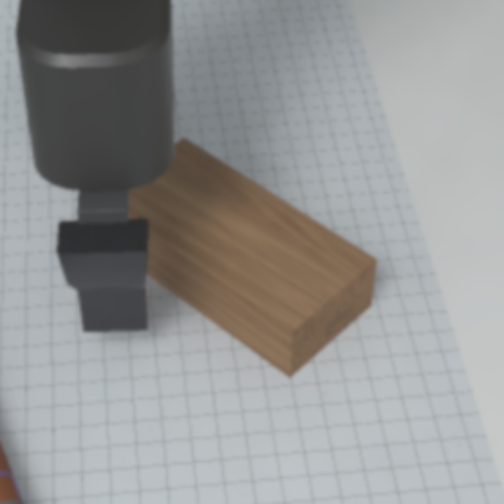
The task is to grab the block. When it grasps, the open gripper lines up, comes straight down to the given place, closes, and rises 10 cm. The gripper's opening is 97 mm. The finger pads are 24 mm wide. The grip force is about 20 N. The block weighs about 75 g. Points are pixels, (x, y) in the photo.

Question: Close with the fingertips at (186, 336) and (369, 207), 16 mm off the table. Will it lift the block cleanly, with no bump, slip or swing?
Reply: Yes
